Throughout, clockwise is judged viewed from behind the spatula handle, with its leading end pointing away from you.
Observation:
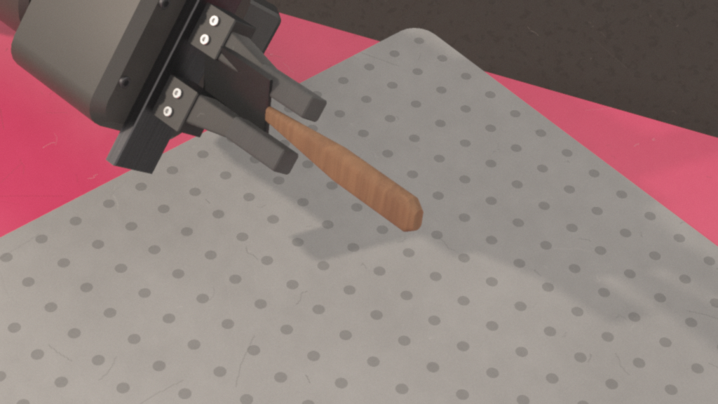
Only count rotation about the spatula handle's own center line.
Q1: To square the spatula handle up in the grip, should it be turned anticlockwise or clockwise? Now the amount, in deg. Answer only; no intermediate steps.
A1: 31° anticlockwise
